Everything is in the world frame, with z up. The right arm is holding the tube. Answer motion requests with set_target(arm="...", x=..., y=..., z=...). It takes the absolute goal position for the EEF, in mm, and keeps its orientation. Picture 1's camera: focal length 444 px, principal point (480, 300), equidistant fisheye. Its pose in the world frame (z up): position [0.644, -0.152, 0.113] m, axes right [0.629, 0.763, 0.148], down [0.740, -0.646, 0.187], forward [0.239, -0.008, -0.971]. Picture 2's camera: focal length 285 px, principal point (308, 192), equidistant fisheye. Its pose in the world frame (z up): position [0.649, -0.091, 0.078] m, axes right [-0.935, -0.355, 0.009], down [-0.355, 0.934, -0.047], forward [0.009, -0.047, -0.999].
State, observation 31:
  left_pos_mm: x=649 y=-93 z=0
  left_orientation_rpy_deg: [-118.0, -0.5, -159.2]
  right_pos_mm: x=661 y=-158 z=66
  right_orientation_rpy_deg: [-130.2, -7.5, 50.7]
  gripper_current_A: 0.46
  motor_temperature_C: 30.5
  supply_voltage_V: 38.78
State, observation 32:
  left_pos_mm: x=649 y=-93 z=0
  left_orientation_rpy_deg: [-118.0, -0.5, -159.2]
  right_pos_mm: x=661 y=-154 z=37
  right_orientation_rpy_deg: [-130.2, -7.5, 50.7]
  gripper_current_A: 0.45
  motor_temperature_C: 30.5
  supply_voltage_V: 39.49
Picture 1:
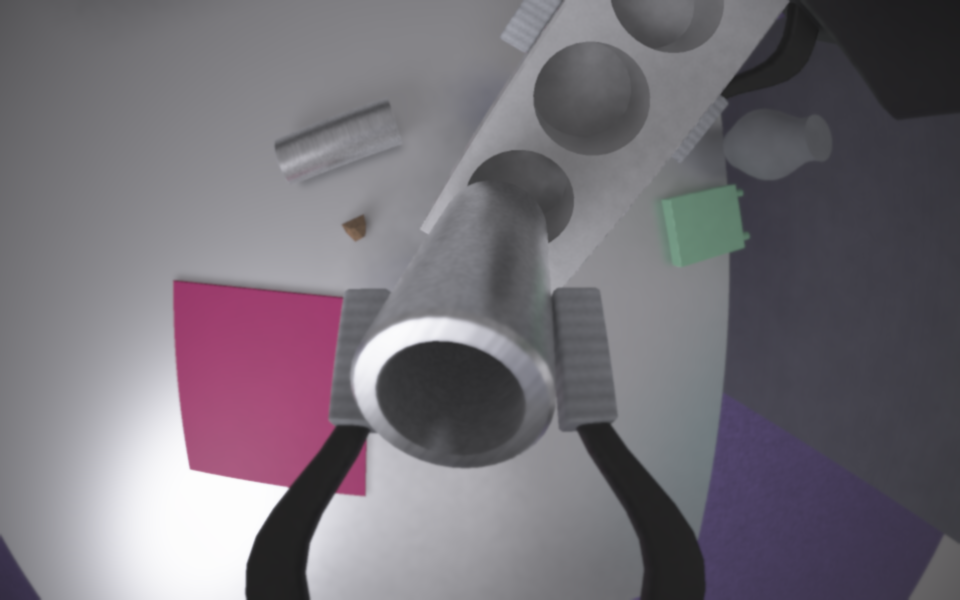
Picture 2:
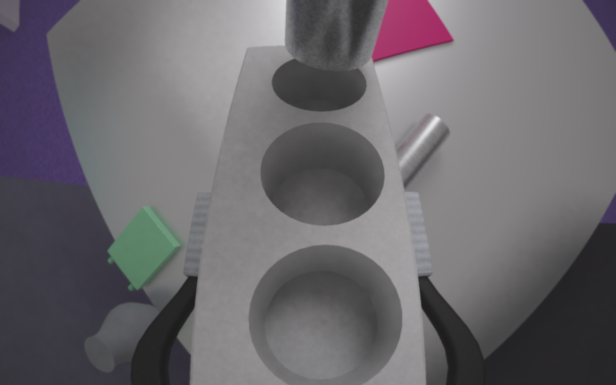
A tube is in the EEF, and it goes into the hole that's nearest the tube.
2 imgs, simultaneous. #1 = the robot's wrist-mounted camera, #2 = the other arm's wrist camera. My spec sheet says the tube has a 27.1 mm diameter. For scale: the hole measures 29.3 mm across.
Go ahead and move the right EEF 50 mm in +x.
set_target(arm="right", x=711, y=-154, z=37)

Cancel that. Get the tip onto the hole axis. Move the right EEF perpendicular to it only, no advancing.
set_target(arm="right", x=661, y=-147, z=40)
